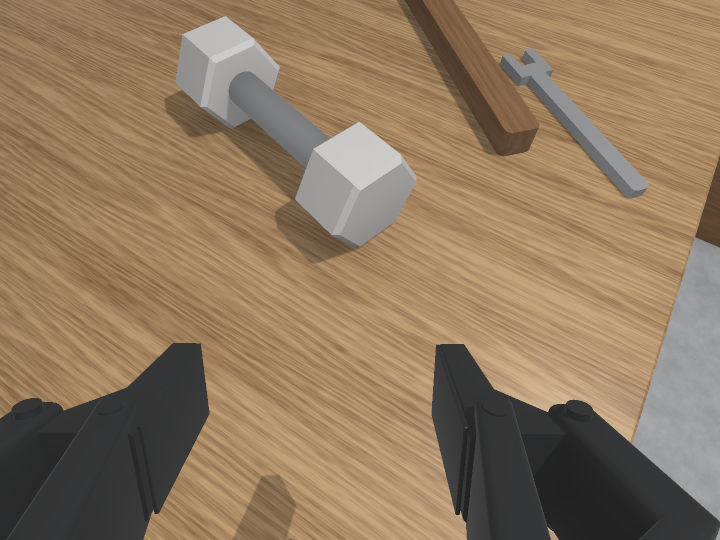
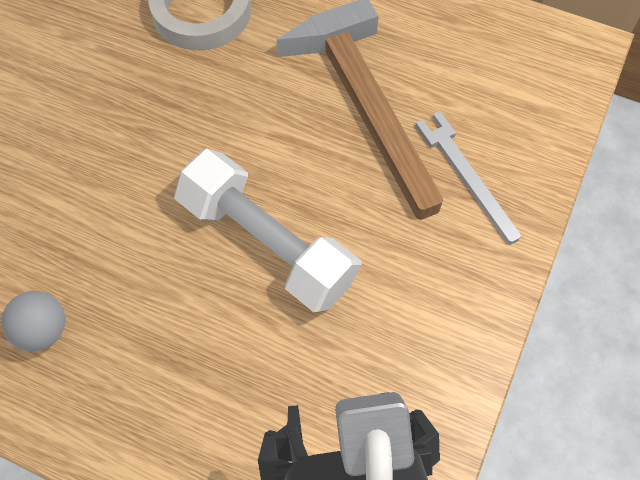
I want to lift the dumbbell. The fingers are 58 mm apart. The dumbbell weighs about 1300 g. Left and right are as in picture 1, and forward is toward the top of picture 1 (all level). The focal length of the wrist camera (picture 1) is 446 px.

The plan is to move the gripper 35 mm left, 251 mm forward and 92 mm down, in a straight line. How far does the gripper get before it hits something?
About 153 mm

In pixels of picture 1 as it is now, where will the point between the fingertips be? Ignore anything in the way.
(297, 76)

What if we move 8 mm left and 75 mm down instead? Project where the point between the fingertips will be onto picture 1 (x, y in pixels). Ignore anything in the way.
(314, 437)

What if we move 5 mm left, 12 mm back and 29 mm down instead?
(306, 450)
